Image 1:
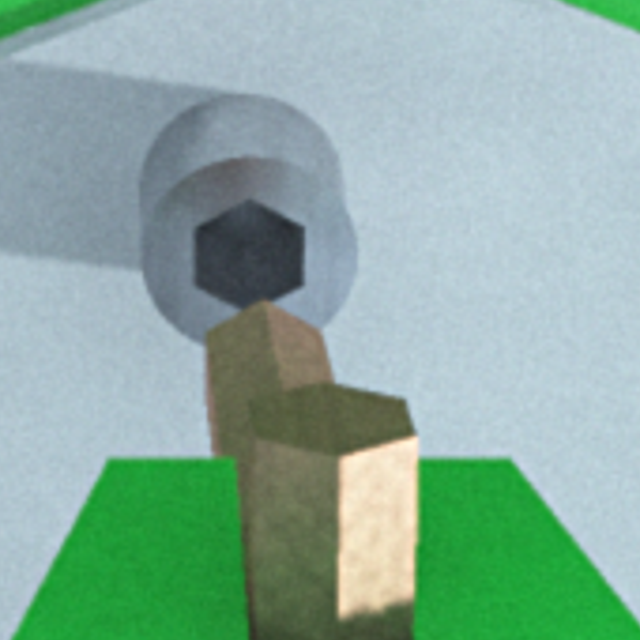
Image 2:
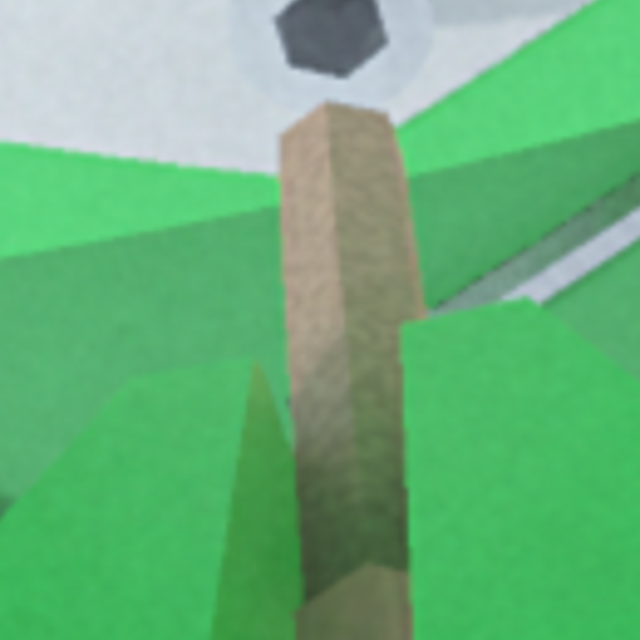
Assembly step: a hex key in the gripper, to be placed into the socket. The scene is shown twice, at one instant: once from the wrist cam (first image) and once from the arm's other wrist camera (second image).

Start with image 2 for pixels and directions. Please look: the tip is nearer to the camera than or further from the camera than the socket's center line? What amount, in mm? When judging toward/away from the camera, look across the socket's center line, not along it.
0.0 mm

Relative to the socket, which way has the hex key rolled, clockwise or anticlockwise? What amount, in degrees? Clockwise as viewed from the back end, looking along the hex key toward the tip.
0 deg

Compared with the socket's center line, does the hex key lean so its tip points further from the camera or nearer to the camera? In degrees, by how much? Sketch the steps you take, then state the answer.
Tip at (340, 143)
30 mm back along its center line: (376, 503)
If it were straight, that would be at (373, 468)
The difference has a component of 37.3 px further from the camera
At about 13.1 px/mm, that's 37.3 / 13.1 = 2.8 mm
Its back end leans asin(2.8 / 30) = 5° that way, so its tip points nearer to the camera
Answer: nearer, 5 deg

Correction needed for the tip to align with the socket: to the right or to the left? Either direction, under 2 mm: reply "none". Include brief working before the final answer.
Tip at (340, 143), socket at (331, 31)
Gap along the axis ≈ 14.5 mm
Pushed straight in, it lands at (330, 30)
Its miss has a component of 1.1 px to the left
Scale that way ≈ 13.86 px/mm
Offset = 1.1 / 13.86 = 0.1 mm
Answer: none

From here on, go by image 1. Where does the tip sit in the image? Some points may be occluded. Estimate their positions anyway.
(262, 359)

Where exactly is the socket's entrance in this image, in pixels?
(249, 257)

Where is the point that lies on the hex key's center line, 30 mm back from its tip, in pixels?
(305, 590)

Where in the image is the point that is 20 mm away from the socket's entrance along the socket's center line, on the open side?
(266, 402)

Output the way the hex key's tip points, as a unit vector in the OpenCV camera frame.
[-0.02, -0.18, 0.98]

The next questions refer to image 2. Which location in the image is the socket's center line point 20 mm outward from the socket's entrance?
(346, 192)

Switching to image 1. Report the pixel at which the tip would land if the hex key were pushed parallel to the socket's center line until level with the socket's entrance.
(250, 257)
